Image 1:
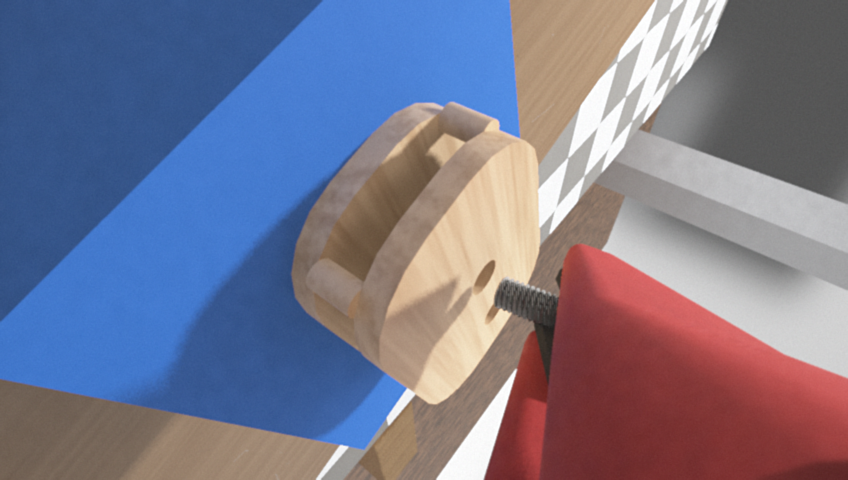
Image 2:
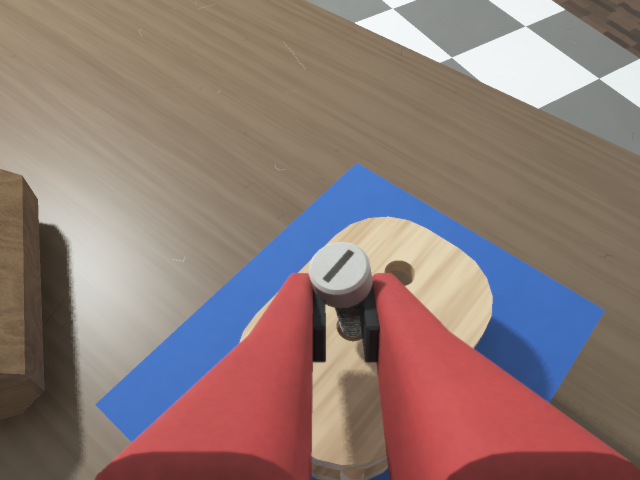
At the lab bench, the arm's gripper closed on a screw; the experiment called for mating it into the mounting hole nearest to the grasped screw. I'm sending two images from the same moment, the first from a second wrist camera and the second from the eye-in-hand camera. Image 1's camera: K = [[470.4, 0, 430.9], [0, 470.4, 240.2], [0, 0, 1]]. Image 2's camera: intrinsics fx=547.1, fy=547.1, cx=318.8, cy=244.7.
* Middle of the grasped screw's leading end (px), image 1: (500, 291)
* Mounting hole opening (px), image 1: (484, 277)
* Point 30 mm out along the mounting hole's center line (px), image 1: (644, 370)
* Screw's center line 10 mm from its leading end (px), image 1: (554, 312)
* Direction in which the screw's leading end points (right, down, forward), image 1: [-0.82, -0.30, 0.48]
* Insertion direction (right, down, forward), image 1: [-0.78, -0.45, 0.43]
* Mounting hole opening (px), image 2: (352, 326)
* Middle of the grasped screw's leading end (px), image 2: (353, 324)
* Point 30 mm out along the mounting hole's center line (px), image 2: (361, 252)
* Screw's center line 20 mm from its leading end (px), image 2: (341, 277)
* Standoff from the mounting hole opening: 4 mm
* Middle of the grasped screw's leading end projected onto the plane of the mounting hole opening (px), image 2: (352, 333)
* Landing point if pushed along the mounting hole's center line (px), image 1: (480, 279)

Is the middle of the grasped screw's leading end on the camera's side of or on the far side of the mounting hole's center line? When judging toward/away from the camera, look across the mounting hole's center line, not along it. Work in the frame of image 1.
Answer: Camera's side

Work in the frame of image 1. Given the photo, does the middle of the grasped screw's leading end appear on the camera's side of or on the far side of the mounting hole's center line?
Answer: Camera's side

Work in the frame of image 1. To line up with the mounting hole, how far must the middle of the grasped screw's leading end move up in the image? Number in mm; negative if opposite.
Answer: 1

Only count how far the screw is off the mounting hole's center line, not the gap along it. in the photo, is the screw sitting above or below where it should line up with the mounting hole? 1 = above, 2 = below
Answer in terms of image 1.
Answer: 2

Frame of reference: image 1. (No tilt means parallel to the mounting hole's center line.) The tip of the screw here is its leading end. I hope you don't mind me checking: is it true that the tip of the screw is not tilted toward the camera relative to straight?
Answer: Yes

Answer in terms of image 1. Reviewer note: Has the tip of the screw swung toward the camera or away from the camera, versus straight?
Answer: The tip has swung 4.0° away from the camera.

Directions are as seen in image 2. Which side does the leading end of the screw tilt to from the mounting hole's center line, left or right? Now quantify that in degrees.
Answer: Right, 9.4°

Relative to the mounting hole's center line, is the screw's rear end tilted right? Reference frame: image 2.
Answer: No

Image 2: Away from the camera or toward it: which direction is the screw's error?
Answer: Toward the camera.
